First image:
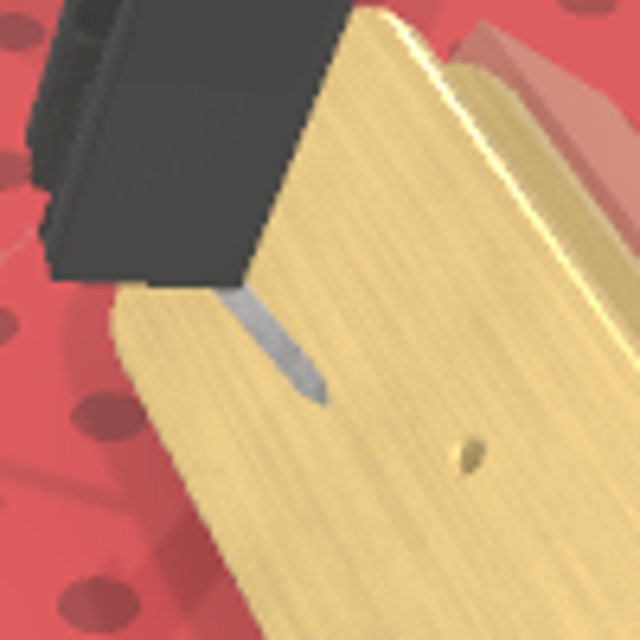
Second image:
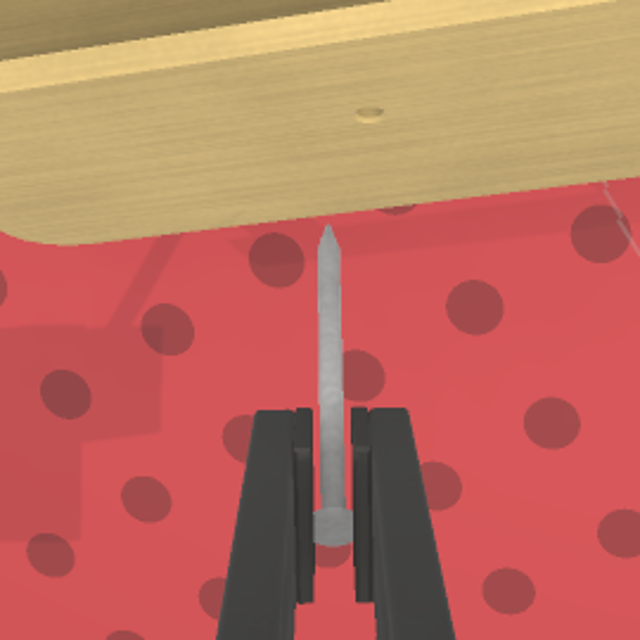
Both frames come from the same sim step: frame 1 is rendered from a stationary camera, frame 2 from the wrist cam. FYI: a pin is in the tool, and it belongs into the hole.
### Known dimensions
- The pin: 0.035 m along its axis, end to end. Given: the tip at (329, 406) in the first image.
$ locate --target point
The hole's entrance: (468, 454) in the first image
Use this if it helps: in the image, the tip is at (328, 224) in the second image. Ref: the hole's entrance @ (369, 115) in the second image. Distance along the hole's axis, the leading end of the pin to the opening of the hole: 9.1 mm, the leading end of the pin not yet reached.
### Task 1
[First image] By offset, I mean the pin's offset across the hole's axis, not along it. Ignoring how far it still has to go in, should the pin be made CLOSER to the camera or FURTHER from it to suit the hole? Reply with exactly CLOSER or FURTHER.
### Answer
CLOSER
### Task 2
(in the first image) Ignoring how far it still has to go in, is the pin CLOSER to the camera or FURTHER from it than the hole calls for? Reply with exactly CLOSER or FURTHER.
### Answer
FURTHER
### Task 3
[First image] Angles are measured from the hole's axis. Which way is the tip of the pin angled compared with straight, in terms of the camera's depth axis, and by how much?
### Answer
Away from the camera, 13°
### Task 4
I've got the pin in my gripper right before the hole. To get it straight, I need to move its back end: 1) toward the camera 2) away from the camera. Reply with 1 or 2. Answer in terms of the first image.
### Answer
2
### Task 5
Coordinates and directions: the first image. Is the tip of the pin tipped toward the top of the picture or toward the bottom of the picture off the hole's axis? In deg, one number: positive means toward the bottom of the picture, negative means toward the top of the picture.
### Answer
16
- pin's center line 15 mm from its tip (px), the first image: (243, 303)
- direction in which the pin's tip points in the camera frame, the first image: [0.38, 0.46, 0.81]
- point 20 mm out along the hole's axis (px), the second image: (374, 315)
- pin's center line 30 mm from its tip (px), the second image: (332, 482)
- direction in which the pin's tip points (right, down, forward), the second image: [-0.02, -0.85, 0.53]
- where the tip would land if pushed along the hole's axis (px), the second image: (326, 137)
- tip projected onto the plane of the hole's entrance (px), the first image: (411, 444)
